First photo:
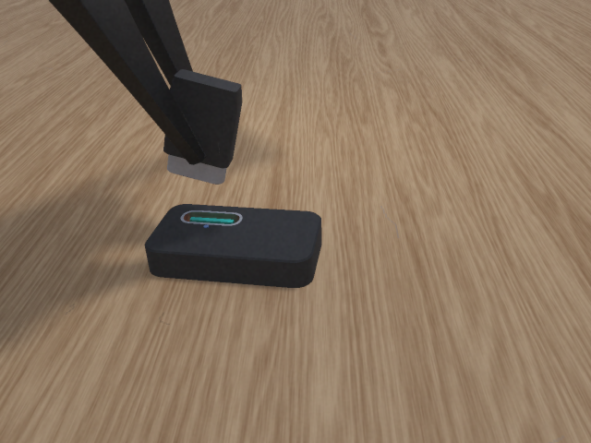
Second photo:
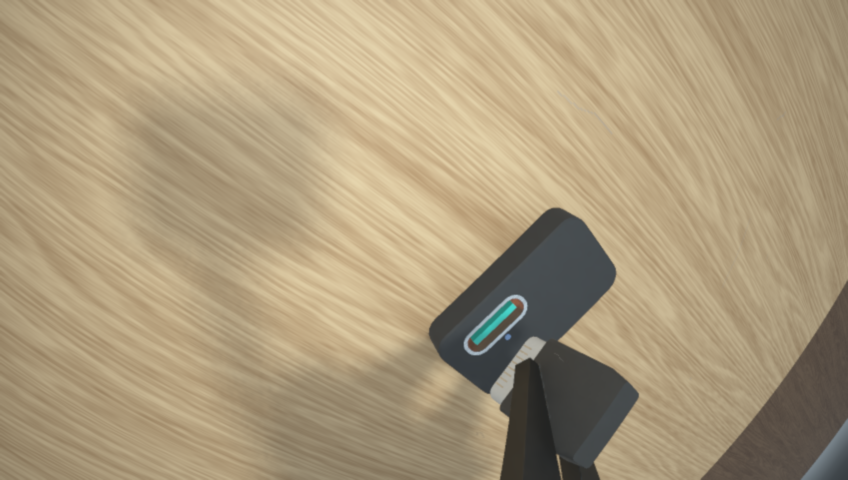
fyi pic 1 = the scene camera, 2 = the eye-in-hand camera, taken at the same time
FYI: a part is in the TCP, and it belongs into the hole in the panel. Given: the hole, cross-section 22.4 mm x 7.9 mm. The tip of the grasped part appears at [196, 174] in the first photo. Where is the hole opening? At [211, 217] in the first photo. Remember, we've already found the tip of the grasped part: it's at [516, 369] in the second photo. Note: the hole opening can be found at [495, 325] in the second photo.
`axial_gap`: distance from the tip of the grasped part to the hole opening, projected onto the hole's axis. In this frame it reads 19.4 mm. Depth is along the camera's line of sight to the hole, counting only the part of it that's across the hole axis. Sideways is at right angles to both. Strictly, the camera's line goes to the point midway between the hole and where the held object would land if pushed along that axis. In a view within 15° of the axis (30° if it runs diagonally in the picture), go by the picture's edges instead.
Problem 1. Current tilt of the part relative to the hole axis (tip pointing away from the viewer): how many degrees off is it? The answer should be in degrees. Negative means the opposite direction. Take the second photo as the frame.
2

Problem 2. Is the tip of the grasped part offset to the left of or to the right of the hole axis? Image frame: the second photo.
Left

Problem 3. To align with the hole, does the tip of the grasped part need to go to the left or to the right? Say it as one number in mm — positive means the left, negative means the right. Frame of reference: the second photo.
-3.3
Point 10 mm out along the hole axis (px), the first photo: [208, 195]
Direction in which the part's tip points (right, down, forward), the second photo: [-0.43, -0.16, 0.89]

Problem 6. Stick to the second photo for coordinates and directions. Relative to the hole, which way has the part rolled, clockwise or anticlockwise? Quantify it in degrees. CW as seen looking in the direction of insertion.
Anticlockwise, 1°

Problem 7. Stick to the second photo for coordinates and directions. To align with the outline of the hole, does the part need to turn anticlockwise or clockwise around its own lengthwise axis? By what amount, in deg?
Clockwise, 1°
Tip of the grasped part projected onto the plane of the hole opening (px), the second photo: [490, 335]
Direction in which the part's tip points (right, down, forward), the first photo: [-0.21, 0.82, 0.53]
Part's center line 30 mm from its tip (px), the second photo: [587, 413]

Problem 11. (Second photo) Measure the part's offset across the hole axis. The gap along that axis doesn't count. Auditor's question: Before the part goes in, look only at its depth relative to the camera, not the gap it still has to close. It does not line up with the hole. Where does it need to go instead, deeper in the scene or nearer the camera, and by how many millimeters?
Nearer the camera, 1.7 mm
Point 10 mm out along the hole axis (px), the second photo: [509, 341]
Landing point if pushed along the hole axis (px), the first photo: [202, 219]

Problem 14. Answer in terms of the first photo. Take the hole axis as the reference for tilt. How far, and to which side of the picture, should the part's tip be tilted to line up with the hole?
13° to the right

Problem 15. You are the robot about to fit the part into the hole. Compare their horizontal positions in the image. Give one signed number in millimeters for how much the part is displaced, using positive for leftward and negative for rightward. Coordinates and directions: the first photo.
+3.7 mm

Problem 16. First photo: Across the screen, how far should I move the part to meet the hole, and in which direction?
3.7 mm to the right

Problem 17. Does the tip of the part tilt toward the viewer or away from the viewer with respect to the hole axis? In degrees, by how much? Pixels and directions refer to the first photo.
Away, 5°
